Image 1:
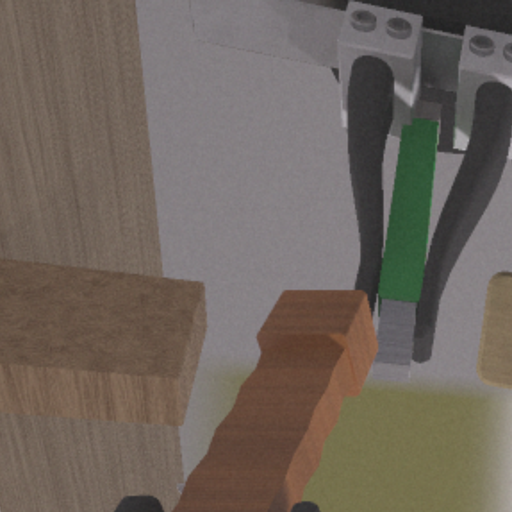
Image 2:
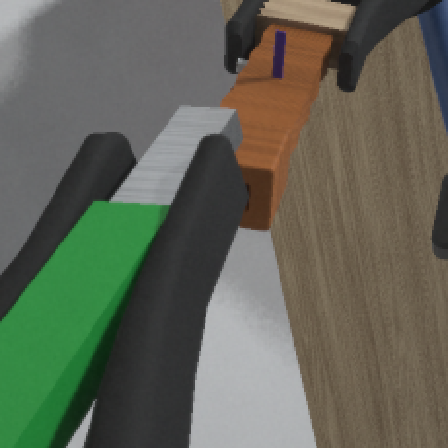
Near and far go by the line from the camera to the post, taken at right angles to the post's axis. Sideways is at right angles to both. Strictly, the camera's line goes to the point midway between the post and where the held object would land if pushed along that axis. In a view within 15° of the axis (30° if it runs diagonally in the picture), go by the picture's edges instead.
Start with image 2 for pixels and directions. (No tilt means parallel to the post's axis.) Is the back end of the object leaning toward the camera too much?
No

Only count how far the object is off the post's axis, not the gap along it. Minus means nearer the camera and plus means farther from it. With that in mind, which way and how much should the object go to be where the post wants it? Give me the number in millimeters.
-23.0 mm

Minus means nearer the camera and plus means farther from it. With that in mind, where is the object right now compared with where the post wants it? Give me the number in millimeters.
+23.0 mm

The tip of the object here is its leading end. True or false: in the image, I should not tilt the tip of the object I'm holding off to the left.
False
